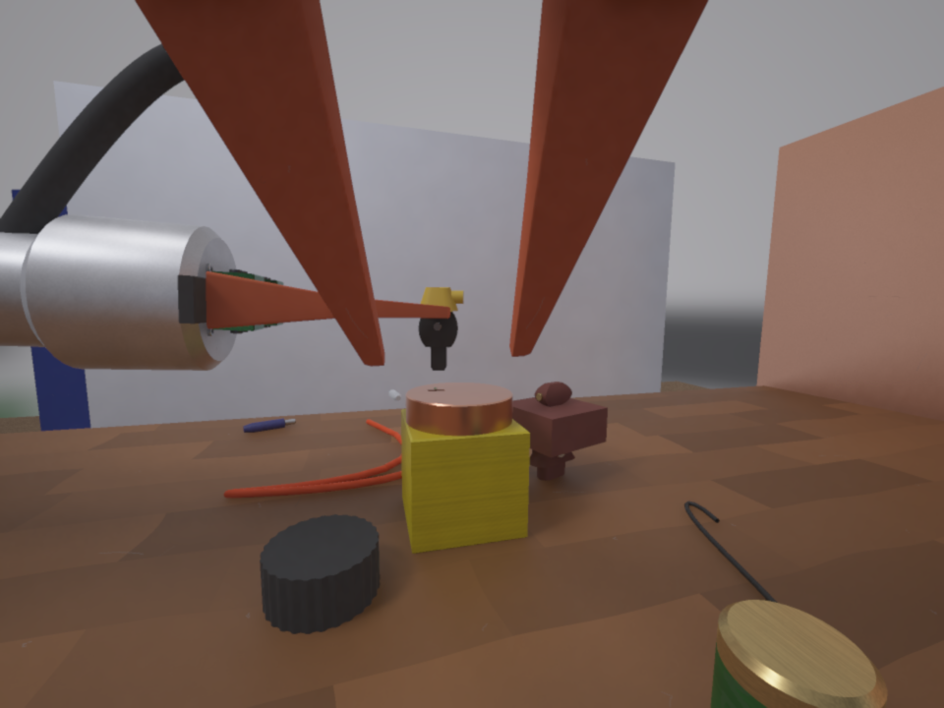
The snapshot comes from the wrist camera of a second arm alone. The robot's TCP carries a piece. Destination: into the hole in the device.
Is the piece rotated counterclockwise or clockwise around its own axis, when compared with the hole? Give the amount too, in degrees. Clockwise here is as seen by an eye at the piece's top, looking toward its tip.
Hard to tell from this view: probably between 31.0° clockwise and 1.0° clockwise. I'd look again from closer, or from another side.
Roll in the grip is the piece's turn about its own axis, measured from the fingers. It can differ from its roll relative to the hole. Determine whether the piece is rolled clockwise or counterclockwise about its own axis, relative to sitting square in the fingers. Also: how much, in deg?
Unclear from this view: somewhere between 28.0° clockwise and 3.0° counterclockwise. A closer look or another angle would help.
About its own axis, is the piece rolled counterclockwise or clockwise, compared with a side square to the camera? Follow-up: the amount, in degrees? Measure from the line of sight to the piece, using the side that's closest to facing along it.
Unclear from this view: probably between 28.0° clockwise and 3.0° counterclockwise. A closer look or another angle would help.
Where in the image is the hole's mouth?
[436, 390]
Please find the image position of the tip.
[438, 370]
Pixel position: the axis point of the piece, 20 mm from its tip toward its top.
[438, 336]
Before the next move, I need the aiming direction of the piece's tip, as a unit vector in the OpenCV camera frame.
[-0.01, 0.98, 0.18]
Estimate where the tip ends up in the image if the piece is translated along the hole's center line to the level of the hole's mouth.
[438, 390]
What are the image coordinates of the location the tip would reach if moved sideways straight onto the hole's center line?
[436, 370]
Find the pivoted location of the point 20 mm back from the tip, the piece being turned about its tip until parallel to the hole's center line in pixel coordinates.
[438, 336]
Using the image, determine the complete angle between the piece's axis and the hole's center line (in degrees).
3.7
